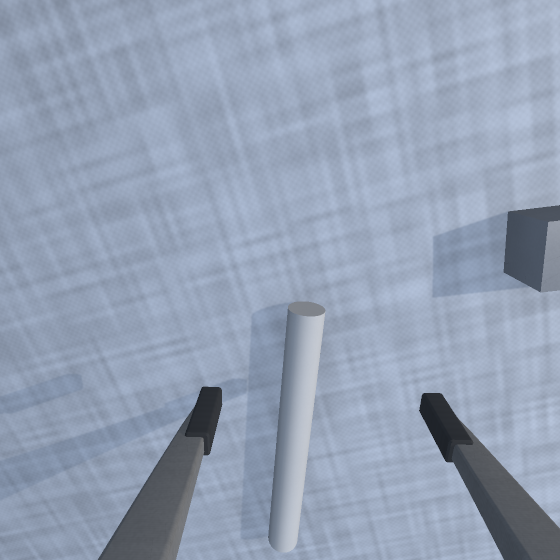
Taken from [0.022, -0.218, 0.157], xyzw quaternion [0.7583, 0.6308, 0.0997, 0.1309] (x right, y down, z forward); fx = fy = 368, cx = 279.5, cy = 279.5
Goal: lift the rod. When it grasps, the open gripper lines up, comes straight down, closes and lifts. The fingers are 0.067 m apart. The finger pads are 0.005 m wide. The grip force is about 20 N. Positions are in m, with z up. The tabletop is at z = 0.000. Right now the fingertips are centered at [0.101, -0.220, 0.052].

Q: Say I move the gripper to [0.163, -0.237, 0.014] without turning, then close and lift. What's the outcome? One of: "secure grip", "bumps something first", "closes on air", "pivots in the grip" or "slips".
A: slips
